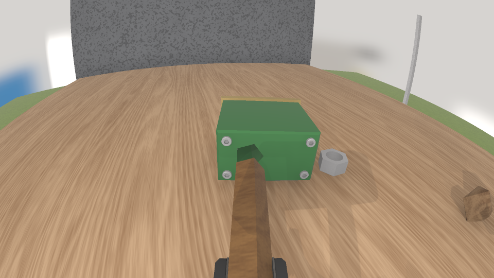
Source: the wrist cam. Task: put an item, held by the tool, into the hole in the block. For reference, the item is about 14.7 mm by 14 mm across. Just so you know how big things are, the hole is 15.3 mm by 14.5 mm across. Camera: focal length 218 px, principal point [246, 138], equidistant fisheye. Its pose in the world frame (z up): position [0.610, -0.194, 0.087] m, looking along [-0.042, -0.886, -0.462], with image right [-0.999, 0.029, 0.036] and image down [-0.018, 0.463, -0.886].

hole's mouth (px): [249, 156]
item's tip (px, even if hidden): [249, 168]
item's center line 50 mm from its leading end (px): [248, 257]
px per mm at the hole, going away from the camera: 1.5
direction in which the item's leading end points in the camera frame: [0.01, -0.49, 0.87]
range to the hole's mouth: 12.0 cm
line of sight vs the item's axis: 37°
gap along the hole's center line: 11 mm
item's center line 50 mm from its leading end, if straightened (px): [254, 254]

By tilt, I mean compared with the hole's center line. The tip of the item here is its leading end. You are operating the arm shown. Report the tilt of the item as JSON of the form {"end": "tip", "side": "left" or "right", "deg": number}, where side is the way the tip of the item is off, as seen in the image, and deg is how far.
{"end": "tip", "side": "right", "deg": 2}

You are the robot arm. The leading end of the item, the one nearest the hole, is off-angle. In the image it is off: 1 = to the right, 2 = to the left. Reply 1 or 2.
1

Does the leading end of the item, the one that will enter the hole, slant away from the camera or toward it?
toward

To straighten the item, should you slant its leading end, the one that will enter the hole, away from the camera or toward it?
away

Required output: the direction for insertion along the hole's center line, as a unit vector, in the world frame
[0.00, -1.00, 0.00]

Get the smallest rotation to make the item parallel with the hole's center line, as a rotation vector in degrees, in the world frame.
[2, 0, 2]
